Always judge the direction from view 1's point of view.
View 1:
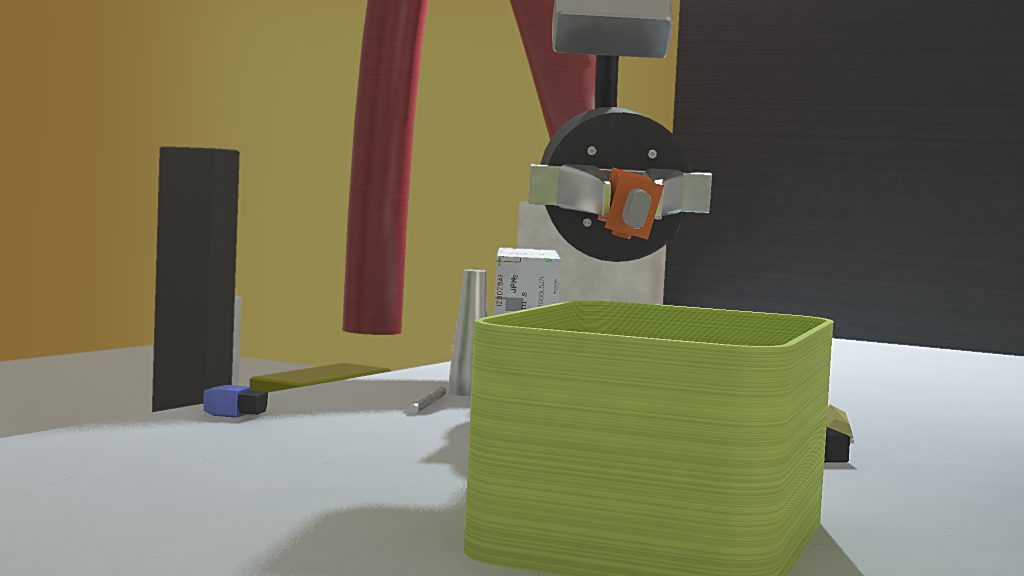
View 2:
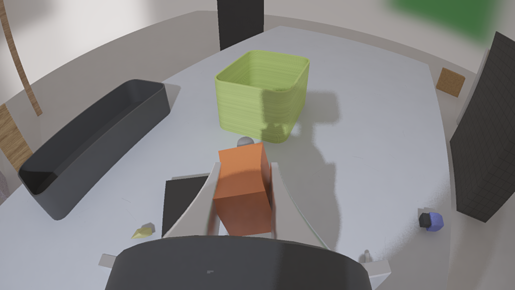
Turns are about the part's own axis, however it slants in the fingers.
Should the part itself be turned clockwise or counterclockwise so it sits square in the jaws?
counterclockwise
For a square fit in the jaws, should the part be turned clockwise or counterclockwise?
counterclockwise
